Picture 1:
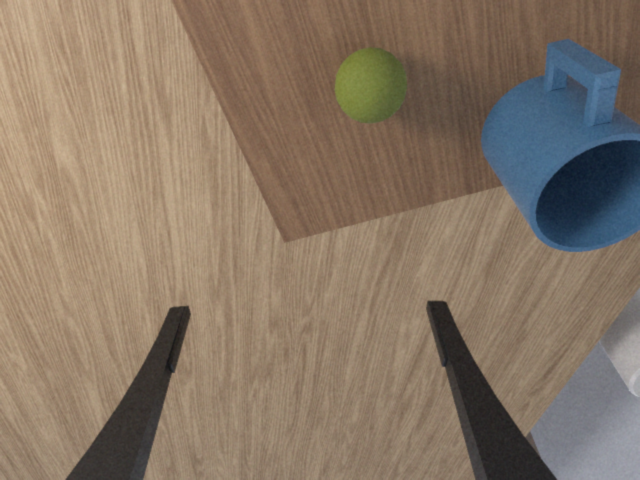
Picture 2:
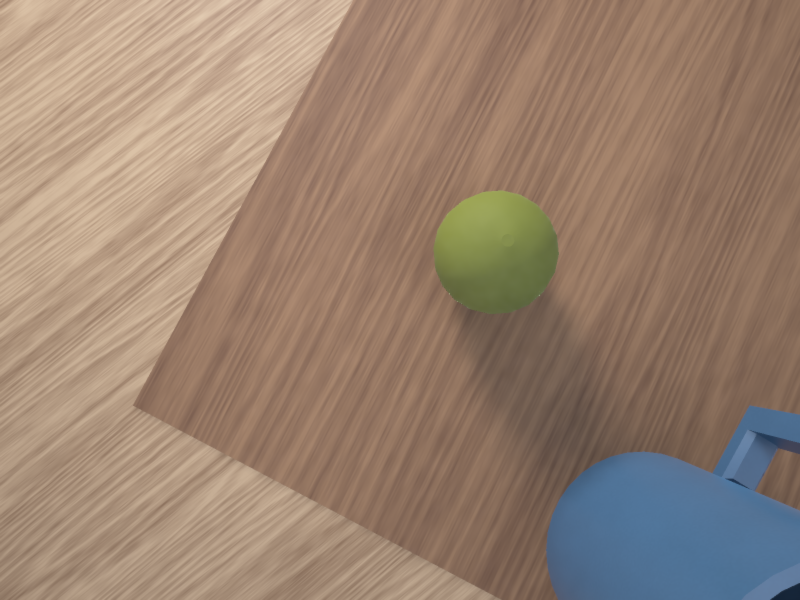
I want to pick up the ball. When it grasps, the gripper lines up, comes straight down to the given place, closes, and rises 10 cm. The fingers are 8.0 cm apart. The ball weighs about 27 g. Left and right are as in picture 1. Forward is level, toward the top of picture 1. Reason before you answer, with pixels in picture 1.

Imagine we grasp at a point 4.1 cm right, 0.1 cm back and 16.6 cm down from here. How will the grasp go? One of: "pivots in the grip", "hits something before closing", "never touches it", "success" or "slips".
Open fingertips: (310, 114) and (437, 112)
Their height above the table: 2.7 cm
Way in: clear.
The fingers overlap it by 1.3 cm from their tips.
They meet a corner or a slope.
That's too steep for friction to hold.
Answer: slips
